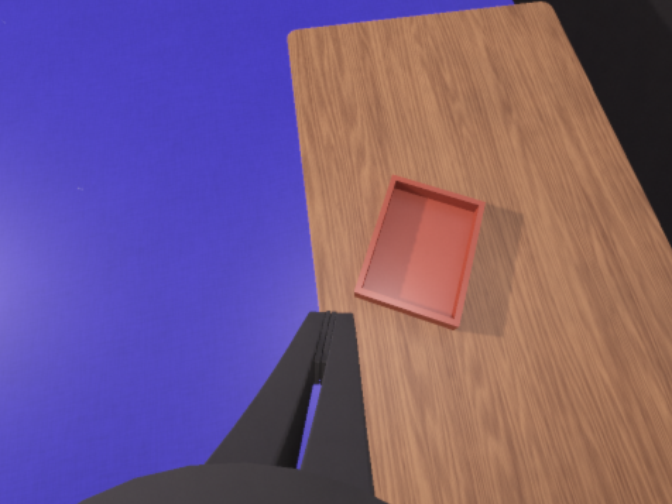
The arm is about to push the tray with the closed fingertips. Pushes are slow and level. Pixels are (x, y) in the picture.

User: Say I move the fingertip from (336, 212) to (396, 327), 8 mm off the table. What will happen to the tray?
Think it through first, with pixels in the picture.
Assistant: In the picture, it goes mostly down.
The center of mass is at (420, 249).
The push's line passes left of the center of mass.
Pushing down, left of the center of mass, turns it counterclockwise.
Answer: It slides, and turns counterclockwise by about 30° (seen from above).
